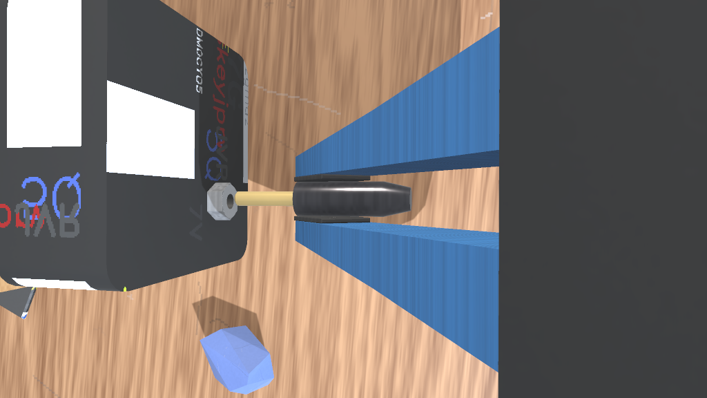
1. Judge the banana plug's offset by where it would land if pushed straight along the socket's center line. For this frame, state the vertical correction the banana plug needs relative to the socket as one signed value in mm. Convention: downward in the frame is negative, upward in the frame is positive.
-0.8 mm
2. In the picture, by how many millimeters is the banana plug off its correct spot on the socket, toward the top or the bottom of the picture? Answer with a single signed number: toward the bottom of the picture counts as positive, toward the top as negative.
-0.8 mm
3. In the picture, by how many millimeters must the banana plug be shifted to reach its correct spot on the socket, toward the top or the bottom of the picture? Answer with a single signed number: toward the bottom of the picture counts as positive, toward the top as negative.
+0.8 mm
